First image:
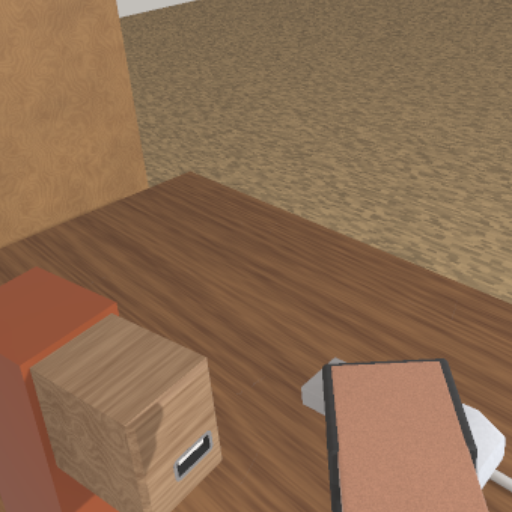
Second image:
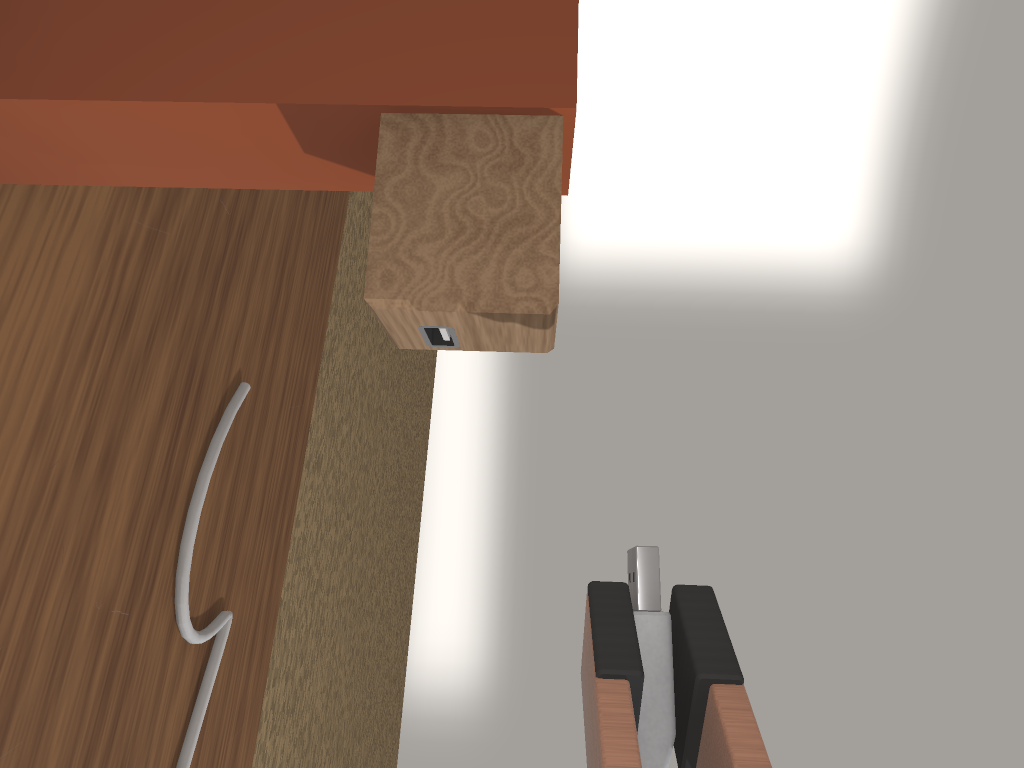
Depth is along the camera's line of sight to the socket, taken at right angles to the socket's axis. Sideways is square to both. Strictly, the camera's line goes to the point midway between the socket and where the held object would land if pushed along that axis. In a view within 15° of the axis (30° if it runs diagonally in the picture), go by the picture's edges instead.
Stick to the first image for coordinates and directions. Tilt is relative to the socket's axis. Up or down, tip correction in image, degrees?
Down 2°
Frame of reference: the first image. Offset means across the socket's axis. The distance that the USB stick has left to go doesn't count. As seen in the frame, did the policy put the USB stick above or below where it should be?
Above
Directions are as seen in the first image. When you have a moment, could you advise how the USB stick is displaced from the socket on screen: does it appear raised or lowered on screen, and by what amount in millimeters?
Raised, 28.3 mm
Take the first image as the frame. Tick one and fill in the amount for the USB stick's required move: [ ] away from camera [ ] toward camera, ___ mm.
Away from camera, 32.5 mm
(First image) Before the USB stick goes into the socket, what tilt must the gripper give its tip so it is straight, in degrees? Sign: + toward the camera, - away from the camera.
+3°
